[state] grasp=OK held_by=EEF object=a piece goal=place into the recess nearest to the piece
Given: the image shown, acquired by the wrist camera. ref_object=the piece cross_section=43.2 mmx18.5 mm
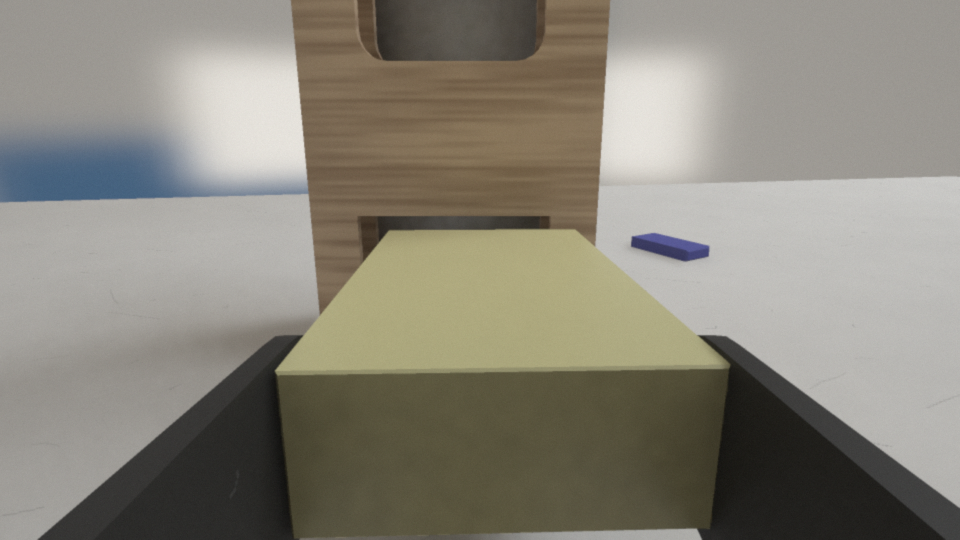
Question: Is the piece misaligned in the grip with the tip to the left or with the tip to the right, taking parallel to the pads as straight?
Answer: left
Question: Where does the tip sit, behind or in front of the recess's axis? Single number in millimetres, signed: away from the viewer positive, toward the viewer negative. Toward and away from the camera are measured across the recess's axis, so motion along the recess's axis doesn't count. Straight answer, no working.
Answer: -3
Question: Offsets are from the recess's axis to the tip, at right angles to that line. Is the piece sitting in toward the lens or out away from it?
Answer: in
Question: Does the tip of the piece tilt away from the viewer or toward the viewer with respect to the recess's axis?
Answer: away
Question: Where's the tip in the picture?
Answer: (482, 268)
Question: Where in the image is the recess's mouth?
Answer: (454, 262)
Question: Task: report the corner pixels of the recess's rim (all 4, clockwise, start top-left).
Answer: (357, 215), (550, 215), (547, 306), (363, 306)
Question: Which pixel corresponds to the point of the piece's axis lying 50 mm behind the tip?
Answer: (493, 354)
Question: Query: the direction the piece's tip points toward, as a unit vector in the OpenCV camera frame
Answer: [-0.03, -0.24, 0.97]
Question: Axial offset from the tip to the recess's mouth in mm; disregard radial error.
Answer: 12 mm
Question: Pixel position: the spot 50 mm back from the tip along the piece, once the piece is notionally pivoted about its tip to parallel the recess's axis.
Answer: (481, 366)
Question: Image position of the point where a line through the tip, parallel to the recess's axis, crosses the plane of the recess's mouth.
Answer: (482, 255)
